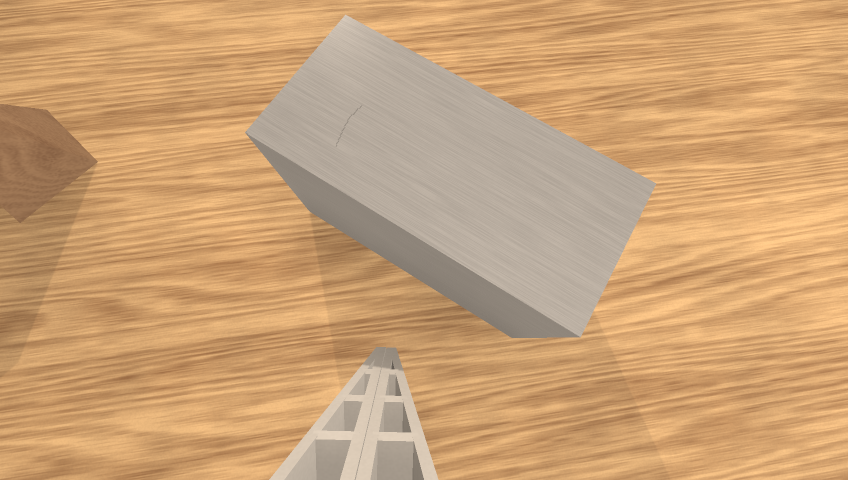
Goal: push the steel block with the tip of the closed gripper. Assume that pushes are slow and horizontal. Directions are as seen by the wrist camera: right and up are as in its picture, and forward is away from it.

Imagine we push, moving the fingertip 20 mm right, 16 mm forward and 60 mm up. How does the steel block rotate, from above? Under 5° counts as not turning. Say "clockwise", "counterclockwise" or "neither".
neither

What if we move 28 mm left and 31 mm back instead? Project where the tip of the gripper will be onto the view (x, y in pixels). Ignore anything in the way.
[275, 392]

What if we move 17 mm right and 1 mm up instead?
[432, 355]

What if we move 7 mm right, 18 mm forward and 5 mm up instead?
[408, 332]

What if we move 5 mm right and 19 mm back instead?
[395, 376]
